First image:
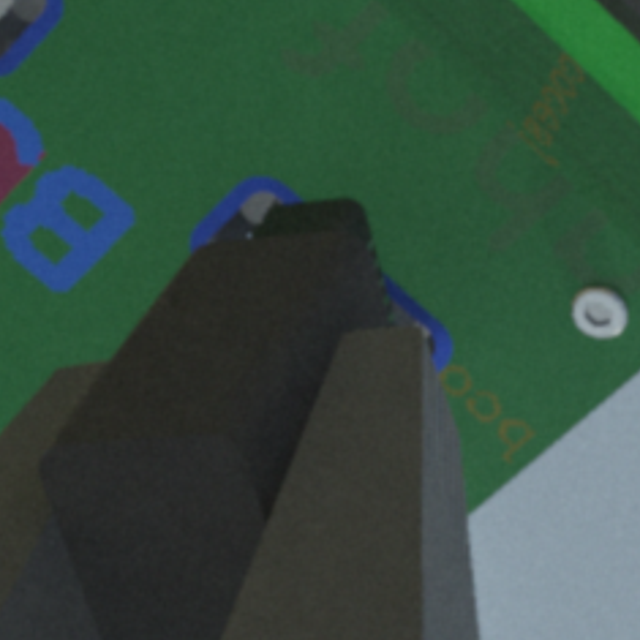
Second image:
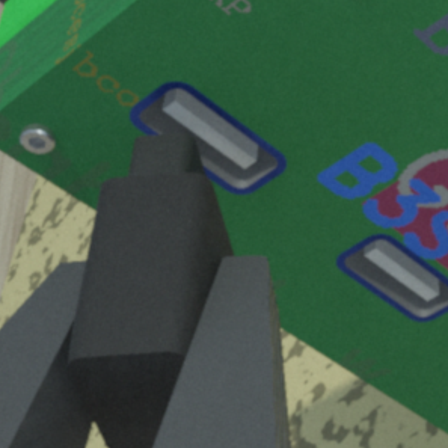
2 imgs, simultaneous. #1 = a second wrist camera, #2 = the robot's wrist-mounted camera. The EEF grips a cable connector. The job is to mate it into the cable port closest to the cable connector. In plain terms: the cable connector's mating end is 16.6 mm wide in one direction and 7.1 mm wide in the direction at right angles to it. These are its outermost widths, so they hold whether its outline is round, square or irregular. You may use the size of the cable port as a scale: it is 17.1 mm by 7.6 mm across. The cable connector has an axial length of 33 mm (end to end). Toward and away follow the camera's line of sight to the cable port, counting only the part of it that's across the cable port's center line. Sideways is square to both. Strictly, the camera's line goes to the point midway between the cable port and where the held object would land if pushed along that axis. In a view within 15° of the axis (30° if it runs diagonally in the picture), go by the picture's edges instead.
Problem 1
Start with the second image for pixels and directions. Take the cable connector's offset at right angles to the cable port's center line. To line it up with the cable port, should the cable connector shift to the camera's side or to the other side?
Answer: the camera's side
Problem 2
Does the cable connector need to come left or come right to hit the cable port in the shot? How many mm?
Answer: Right, 2.9 mm
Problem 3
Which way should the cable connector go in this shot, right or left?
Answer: It should go right.
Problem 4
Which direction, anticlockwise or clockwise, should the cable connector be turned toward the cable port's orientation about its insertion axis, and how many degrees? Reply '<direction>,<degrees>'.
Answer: anticlockwise,36
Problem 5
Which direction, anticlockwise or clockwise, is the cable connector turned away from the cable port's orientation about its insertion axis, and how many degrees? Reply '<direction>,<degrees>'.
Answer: clockwise,36
